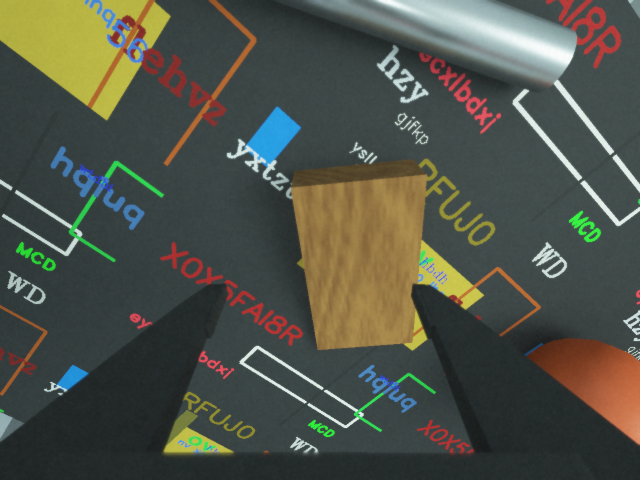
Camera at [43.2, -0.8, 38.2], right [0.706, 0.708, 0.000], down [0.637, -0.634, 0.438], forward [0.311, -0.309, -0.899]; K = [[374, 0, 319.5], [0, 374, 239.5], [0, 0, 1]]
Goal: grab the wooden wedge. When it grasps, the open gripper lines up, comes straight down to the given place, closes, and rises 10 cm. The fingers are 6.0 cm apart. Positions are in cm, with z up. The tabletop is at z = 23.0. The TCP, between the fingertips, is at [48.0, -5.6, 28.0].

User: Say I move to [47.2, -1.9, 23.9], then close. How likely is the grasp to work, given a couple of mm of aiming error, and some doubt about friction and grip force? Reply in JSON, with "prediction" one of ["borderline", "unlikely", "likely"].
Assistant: {"prediction": "unlikely"}
